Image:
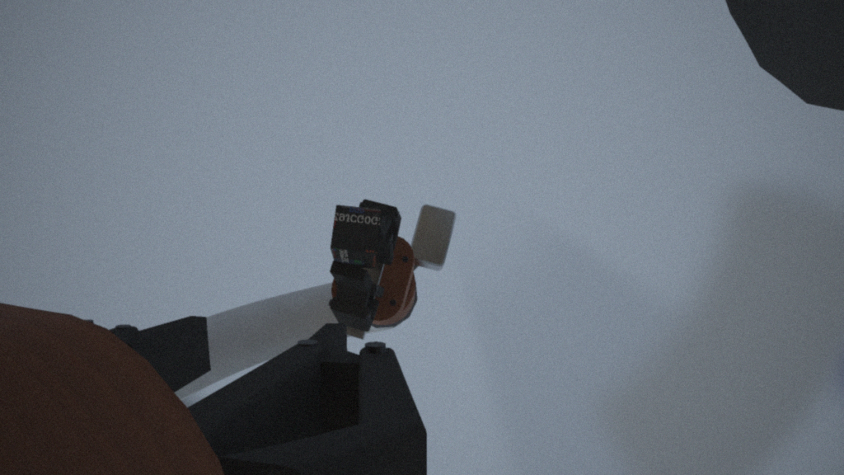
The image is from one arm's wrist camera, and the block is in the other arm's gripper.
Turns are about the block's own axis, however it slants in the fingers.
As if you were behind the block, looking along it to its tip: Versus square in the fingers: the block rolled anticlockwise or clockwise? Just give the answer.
Clockwise
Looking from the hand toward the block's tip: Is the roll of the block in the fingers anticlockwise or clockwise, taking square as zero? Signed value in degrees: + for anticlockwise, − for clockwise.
-11
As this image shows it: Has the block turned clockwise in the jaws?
No
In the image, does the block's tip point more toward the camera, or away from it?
Toward
